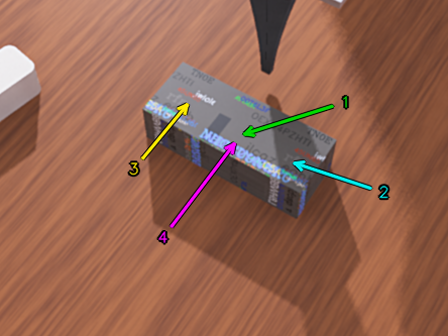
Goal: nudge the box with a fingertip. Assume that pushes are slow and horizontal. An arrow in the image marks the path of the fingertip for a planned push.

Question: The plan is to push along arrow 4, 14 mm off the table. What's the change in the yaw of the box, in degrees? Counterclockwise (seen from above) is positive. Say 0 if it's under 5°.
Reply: 0
